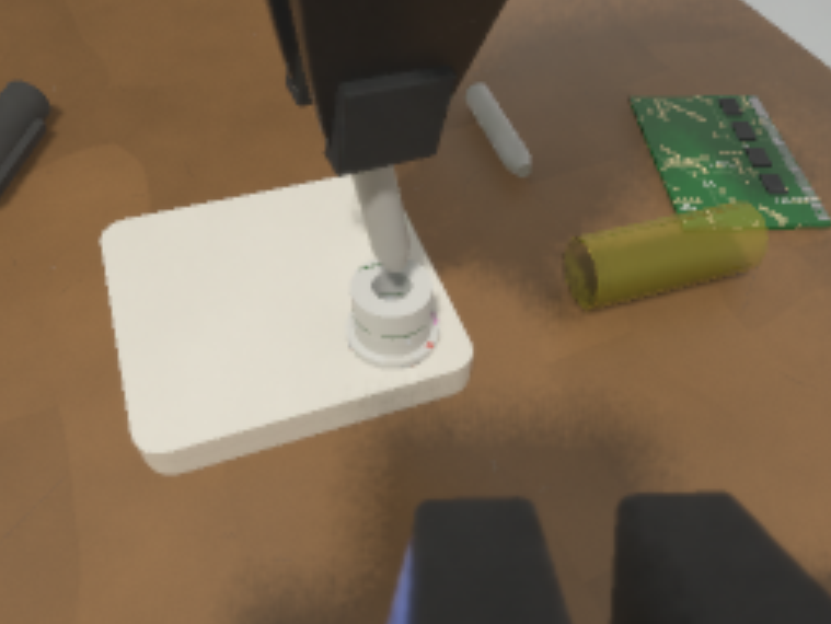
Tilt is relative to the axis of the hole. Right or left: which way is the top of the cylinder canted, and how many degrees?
Left, 10.5 degrees
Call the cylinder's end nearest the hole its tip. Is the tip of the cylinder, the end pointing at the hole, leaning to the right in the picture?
Yes
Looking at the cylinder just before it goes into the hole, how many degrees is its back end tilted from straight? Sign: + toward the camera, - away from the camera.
-8.8°
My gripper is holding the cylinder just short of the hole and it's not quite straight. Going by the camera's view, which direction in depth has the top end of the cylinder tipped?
Away from the camera
